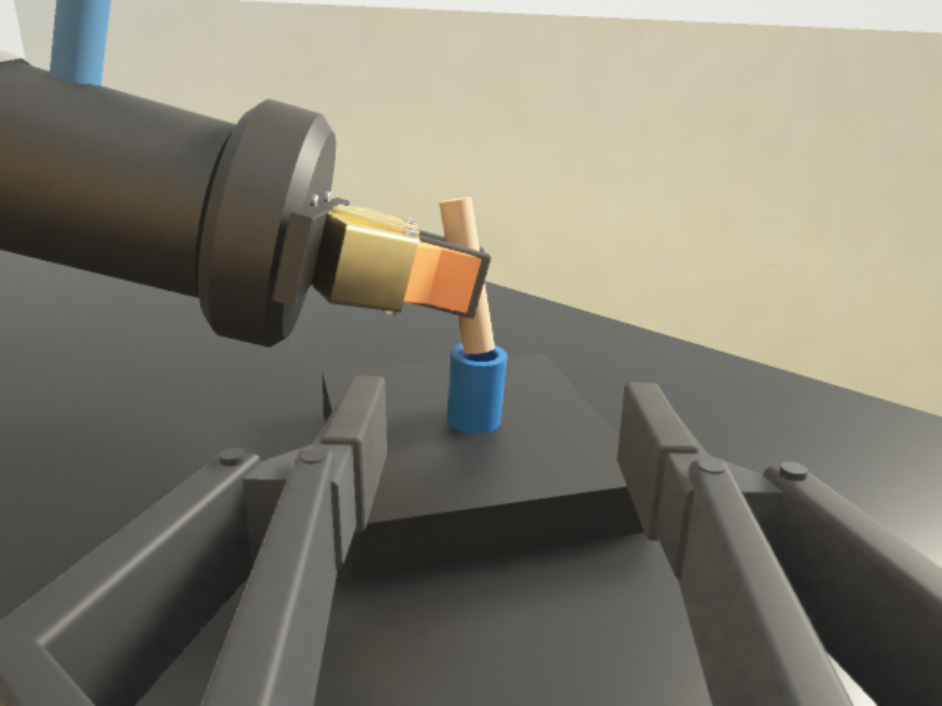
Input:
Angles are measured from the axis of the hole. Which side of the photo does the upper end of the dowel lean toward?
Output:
The left.

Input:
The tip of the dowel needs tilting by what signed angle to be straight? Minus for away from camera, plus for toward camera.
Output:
-8°

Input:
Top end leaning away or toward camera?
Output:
away

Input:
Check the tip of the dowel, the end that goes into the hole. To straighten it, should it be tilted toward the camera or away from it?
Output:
Away from it
